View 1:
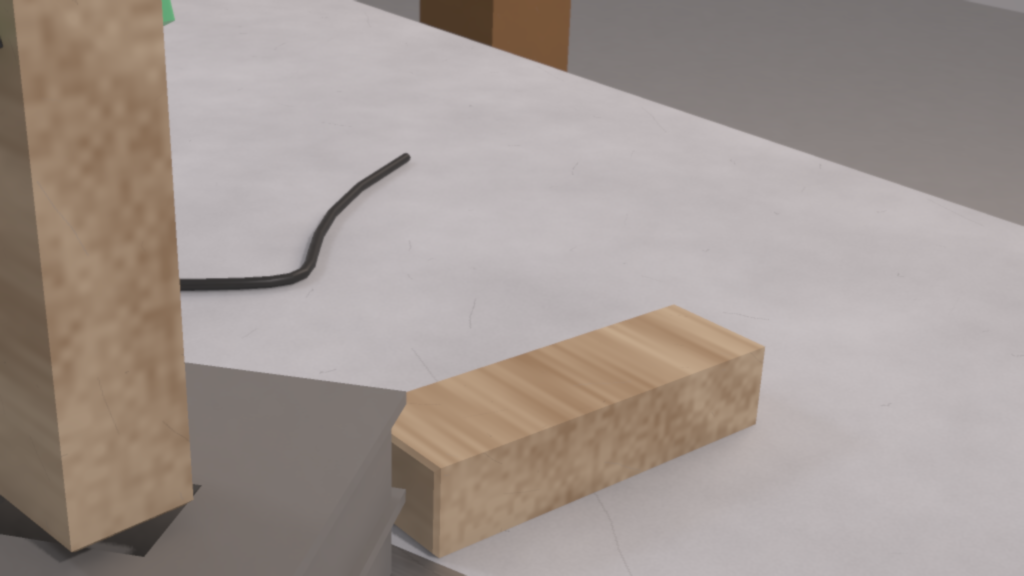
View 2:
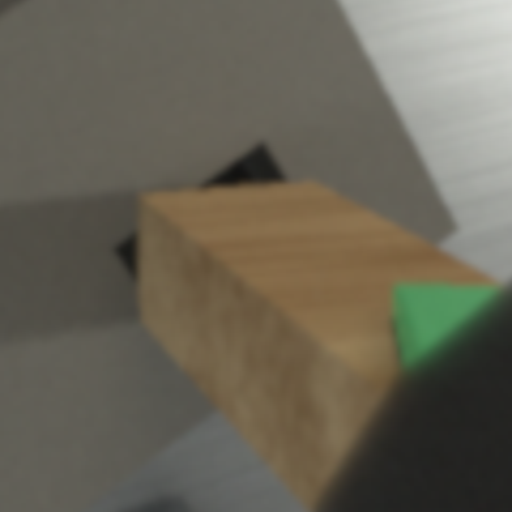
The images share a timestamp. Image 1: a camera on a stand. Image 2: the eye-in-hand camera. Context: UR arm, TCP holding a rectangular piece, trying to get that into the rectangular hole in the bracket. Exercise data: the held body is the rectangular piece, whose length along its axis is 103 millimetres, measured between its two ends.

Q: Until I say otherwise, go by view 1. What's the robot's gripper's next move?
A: Twist the rectangular piece 32.1 degrees counterclockwise, as seen from its back end. Then slide it straight in.
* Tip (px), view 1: (82, 491)
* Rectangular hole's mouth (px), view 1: (84, 505)
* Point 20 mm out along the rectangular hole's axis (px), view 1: (73, 399)
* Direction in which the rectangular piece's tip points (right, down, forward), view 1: [-0.04, 0.92, 0.39]
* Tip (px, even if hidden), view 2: (225, 248)
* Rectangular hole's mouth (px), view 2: (220, 243)
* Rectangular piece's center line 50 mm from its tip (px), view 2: (350, 345)
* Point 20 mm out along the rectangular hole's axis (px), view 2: (262, 276)
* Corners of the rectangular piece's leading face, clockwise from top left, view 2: (142, 198), (306, 186), (303, 294), (143, 311)
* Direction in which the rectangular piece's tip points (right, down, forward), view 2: [-0.39, -0.36, 0.85]
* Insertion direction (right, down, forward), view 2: [-0.39, -0.36, 0.85]
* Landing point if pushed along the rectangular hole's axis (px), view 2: (220, 243)
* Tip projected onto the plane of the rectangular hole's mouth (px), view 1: (84, 505)
